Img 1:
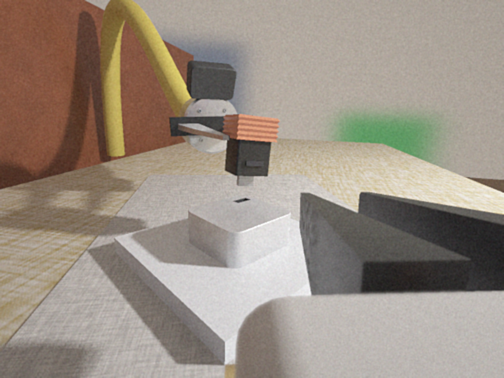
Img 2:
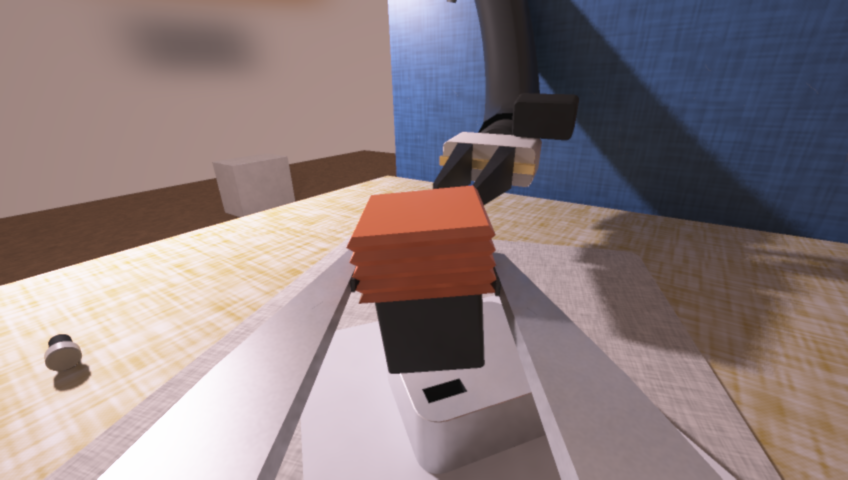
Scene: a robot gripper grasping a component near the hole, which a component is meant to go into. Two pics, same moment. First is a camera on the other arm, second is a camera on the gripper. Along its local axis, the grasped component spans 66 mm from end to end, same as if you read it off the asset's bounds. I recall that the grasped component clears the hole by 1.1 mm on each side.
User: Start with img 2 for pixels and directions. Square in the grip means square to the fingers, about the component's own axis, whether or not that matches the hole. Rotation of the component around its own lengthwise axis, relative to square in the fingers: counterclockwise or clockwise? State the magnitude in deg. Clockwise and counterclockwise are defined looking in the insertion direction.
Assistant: 1° counterclockwise
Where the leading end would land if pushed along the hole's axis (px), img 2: (438, 391)
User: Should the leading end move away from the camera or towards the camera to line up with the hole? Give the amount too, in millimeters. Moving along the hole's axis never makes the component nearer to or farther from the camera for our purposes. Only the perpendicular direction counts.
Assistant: 1 mm away
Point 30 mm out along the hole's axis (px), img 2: (445, 331)
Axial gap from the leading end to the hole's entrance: 15 mm
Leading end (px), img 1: (244, 185)
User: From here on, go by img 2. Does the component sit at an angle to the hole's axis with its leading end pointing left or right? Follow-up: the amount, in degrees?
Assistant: 5° right
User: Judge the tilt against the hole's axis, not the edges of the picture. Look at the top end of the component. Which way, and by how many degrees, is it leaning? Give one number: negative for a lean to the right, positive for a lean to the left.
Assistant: +5°
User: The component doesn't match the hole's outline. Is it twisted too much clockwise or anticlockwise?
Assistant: clockwise
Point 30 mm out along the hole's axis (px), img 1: (242, 170)
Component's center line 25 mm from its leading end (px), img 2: (432, 312)
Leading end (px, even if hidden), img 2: (438, 363)
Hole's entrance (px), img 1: (241, 200)
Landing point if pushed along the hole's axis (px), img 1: (244, 199)
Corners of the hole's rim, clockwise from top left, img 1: (232, 201), (245, 197), (250, 199), (238, 203)
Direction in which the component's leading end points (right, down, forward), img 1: [-0.09, 0.97, 0.20]
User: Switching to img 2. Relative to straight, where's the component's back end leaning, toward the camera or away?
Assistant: It's leaning toward the camera.
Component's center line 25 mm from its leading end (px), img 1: (246, 160)
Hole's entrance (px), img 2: (444, 390)
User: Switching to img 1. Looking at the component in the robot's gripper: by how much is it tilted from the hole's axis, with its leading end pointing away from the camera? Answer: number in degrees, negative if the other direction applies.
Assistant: -4
